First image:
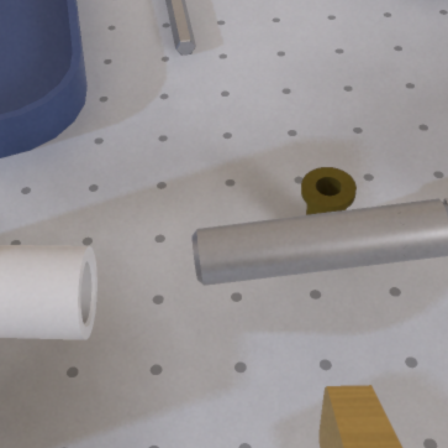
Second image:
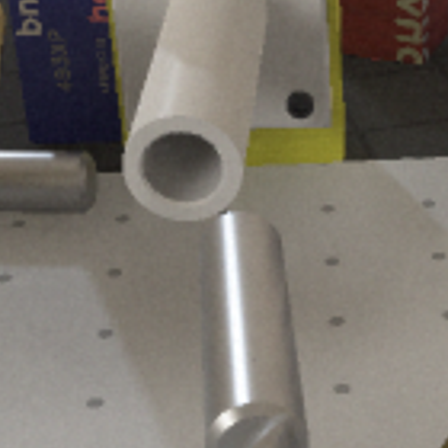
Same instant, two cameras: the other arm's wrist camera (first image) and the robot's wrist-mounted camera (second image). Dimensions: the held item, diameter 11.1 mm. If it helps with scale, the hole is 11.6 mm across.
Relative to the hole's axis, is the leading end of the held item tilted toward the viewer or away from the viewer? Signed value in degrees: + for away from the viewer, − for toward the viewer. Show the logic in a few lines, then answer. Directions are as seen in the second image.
If it were straight, the held item would be seen about 31° from end-on
It's seen about 26° from end-on
Its rear end leans 31 - 26 = 5° toward the viewer, so its leading end points away from the viewer
=> 5
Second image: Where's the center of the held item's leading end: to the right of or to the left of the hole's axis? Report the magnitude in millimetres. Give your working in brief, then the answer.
Leading end at (240, 245), hole at (182, 169)
Gap along the axis ≈ 19.6 mm
Pushed straight in, it lands at (250, 176)
Its miss has a component of 67.8 px to the right
Scale that way ≈ 6.95 px/mm
Offset = 67.8 / 6.95 = 9.8 mm
=> 9.8 mm right
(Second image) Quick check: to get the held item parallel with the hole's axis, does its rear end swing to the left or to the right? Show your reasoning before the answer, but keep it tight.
Leading end at (240, 245)
30 mm back along its center line: (250, 359)
If it were straight, that would be at (221, 376)
The difference has a component of 24.8 px to the right
At about 8.56 px/mm, that's 24.8 / 8.56 = 2.9 mm
Its rear end leans asin(2.9 / 30) = 6° that way, so its leading end points to the left
=> Left
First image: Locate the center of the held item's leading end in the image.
(195, 257)
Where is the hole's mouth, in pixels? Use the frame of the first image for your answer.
(88, 292)
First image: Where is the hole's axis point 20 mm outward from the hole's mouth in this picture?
(194, 295)
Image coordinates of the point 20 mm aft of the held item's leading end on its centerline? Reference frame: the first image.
(296, 245)
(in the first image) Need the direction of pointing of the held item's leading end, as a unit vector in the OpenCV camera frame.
[-0.99, 0.13, 0.06]
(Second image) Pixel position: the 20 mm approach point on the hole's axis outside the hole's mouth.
(166, 239)
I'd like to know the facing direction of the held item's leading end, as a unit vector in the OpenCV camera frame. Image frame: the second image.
[-0.14, -0.45, 0.88]
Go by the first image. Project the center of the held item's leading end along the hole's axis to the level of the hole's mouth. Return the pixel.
(96, 256)
